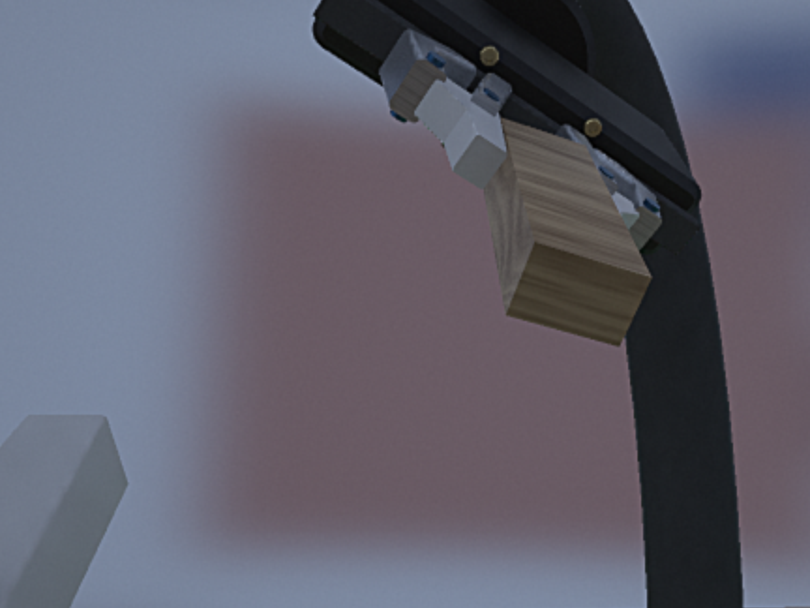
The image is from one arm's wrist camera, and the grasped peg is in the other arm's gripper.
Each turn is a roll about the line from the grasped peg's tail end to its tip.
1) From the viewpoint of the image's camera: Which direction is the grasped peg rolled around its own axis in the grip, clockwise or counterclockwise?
counterclockwise

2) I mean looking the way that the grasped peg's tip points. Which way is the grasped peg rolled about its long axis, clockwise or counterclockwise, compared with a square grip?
clockwise

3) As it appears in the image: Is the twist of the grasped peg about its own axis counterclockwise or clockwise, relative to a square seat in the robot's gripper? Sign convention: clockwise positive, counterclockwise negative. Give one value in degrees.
-15.5

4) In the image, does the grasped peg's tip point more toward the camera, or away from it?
toward

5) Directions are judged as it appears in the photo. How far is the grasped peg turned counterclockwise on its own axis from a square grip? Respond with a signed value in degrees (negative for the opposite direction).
15.5
